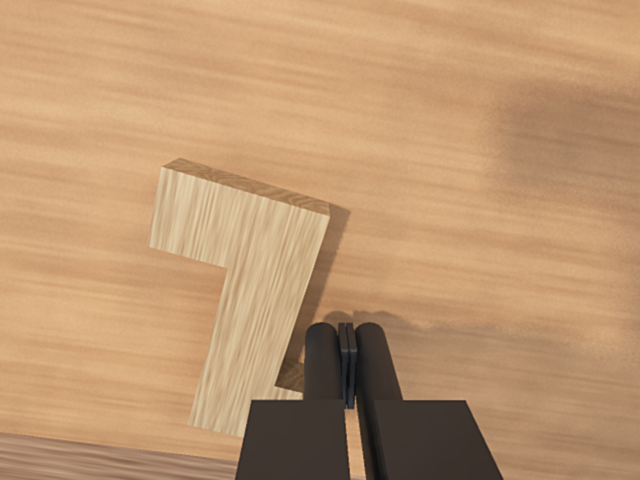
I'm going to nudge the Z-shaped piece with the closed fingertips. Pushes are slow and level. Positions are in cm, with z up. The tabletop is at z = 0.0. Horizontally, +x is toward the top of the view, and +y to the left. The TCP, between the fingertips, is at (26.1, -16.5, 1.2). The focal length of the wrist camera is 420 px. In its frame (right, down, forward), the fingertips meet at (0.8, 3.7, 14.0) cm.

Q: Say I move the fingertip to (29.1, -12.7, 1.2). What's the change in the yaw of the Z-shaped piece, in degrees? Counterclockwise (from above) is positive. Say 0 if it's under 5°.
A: 17

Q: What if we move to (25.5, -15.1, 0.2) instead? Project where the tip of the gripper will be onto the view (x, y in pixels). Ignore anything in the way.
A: (303, 347)

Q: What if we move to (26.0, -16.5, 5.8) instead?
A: (357, 468)
